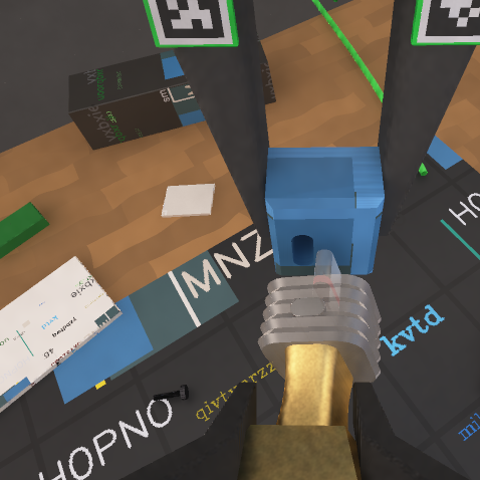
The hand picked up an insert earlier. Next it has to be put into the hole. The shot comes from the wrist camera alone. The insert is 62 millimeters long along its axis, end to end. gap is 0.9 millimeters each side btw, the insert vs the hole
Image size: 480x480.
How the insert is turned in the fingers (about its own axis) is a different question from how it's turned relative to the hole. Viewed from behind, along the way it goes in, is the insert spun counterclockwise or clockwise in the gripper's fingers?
counterclockwise
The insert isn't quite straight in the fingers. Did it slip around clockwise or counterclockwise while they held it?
It slipped around counterclockwise, 14 degrees.
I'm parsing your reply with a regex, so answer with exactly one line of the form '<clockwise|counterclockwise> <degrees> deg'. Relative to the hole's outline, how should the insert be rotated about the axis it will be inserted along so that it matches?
clockwise 14 deg
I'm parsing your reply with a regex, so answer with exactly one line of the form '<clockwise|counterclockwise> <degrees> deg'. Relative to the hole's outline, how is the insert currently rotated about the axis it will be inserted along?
counterclockwise 14 deg
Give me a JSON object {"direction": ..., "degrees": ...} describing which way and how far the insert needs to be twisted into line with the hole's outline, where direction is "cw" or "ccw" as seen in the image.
{"direction": "cw", "degrees": 14}
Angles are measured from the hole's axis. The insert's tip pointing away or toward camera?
away
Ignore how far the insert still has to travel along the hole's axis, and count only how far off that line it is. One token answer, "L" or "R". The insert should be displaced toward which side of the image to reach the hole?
L
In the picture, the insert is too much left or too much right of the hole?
Too much right
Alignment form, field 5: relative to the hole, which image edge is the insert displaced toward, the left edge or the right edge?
Right edge
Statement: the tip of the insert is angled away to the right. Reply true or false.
true
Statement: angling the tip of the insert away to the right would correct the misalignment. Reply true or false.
false
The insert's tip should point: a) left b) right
a
